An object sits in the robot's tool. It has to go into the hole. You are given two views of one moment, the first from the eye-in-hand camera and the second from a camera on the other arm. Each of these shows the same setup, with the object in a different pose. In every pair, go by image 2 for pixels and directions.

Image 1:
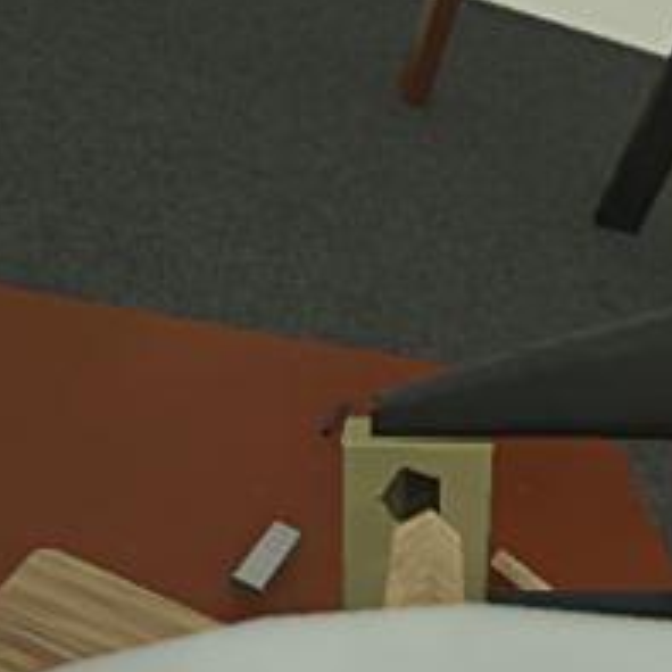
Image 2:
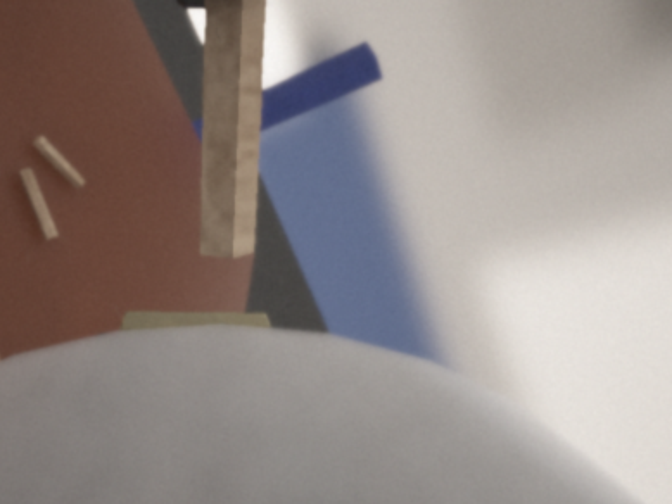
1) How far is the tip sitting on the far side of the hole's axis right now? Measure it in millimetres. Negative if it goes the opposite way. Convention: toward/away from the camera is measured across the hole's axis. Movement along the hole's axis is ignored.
-2

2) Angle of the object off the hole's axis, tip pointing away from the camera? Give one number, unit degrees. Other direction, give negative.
-2
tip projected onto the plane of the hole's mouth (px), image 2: (221, 339)

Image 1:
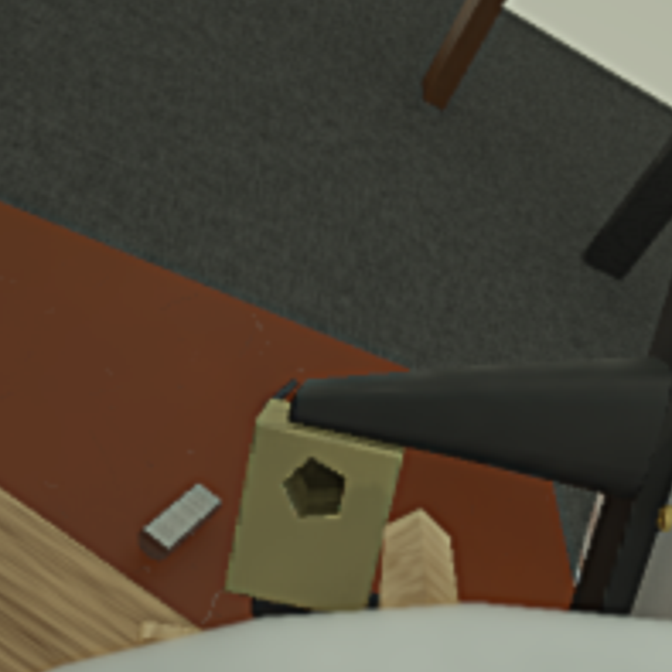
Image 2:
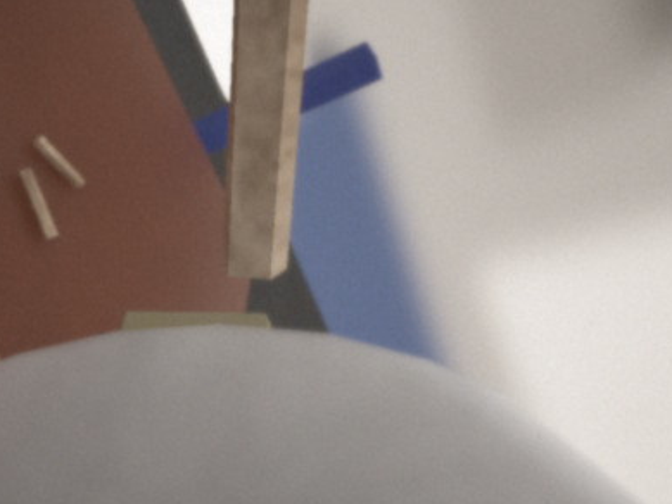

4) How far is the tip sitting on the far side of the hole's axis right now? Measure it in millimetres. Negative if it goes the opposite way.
-17

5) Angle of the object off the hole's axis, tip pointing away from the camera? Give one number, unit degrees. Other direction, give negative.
0
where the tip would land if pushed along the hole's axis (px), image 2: (246, 380)

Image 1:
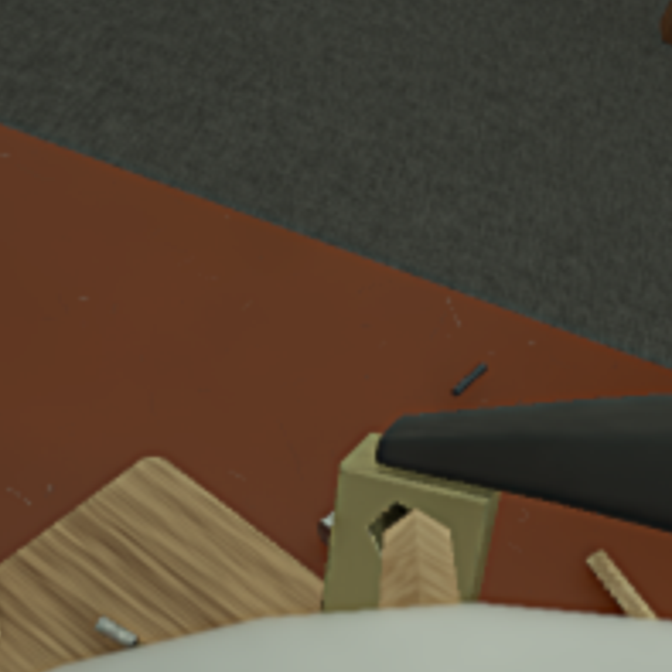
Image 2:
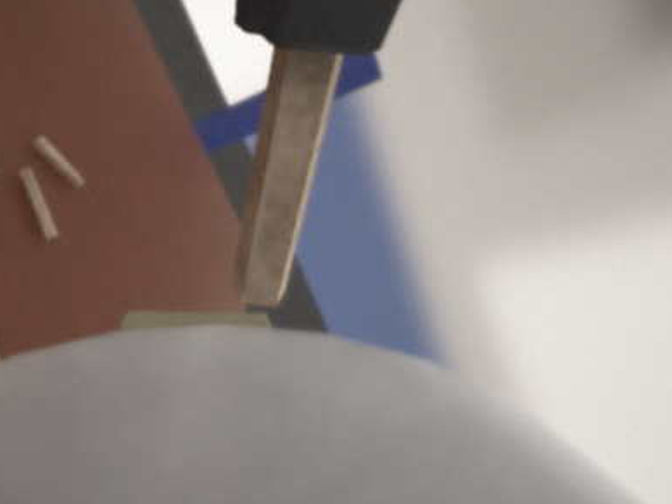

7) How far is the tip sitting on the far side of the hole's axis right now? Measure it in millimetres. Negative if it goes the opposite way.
-4

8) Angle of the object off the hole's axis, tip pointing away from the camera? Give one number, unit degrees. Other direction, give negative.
12
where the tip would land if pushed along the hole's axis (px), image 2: (254, 346)

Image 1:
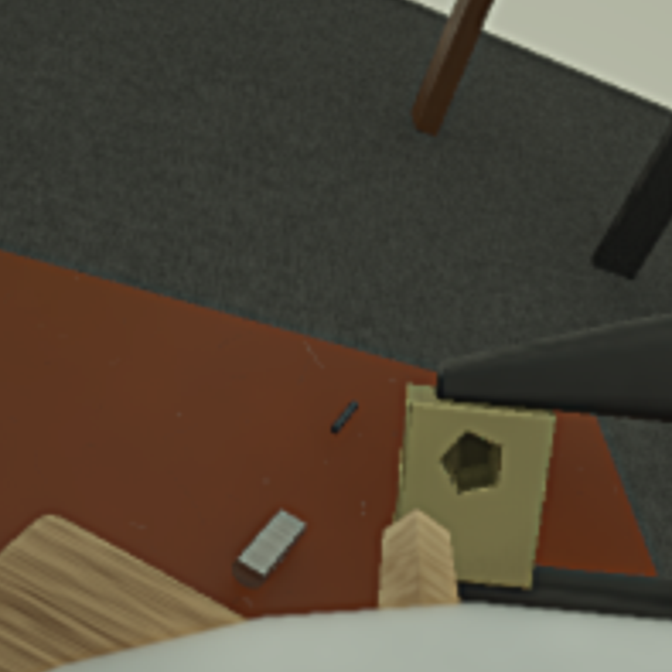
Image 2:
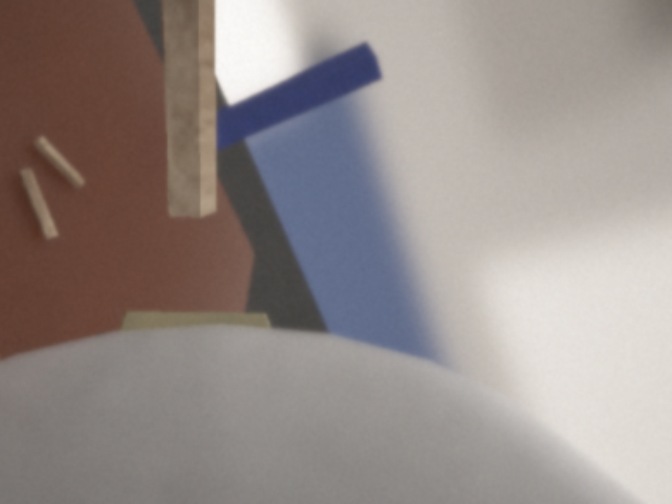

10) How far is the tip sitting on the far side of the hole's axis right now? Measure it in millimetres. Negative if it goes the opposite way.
9

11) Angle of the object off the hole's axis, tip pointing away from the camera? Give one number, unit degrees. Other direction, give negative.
0
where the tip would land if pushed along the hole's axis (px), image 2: (188, 316)

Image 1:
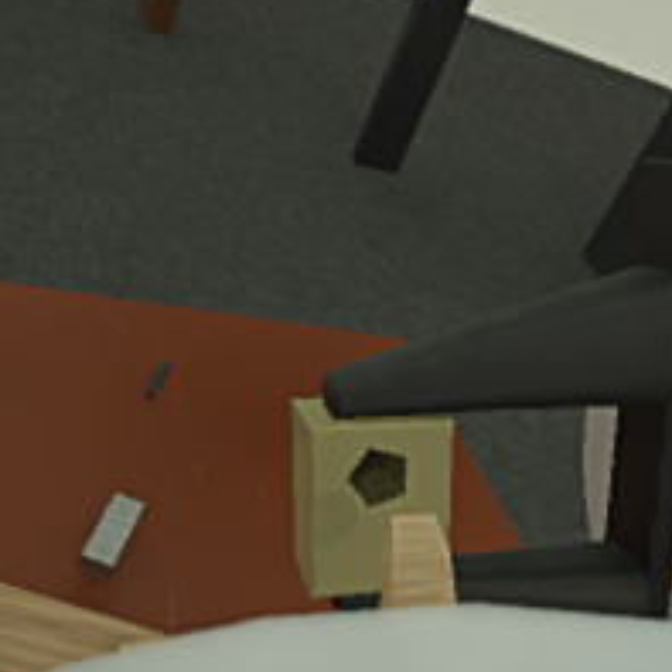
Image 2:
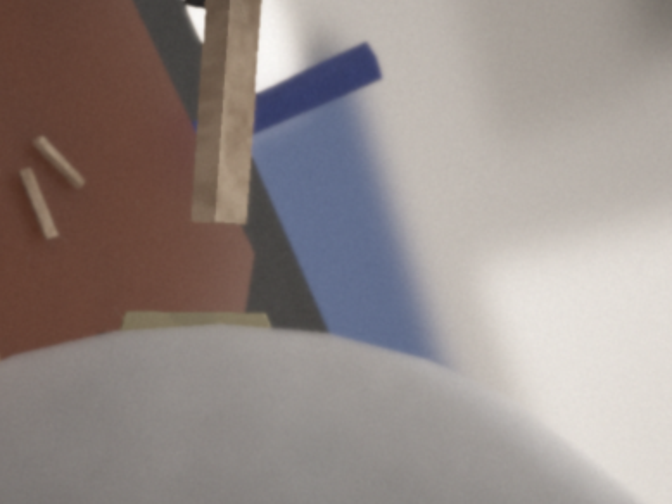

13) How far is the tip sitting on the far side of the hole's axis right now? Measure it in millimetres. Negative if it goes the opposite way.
-1

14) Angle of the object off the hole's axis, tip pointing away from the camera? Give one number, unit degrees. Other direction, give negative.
-15
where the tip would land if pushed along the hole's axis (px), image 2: (215, 336)

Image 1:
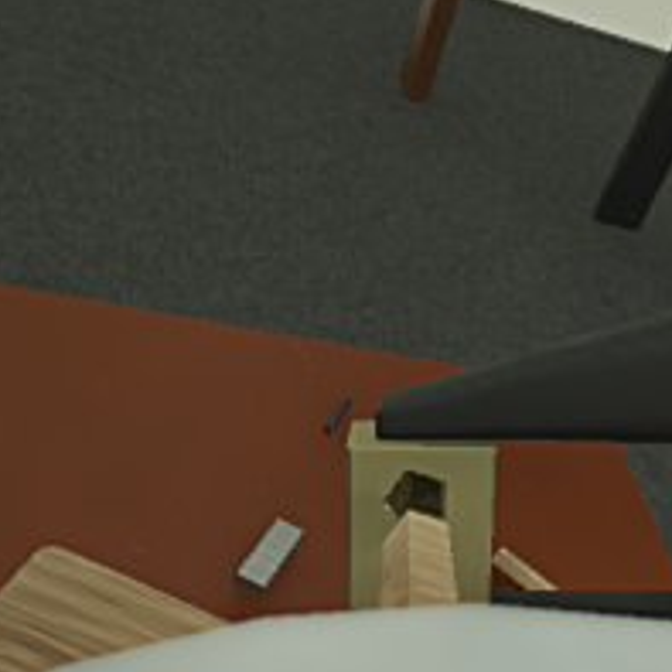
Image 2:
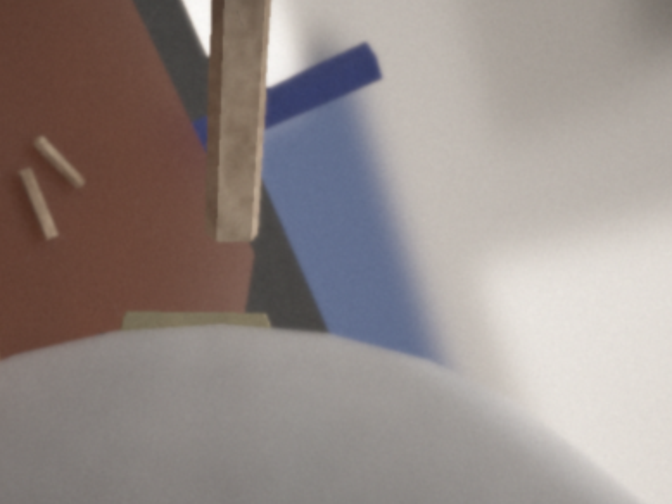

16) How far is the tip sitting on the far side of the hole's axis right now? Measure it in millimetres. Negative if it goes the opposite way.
0

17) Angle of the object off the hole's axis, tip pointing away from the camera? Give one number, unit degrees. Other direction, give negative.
0
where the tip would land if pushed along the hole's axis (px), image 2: (227, 335)
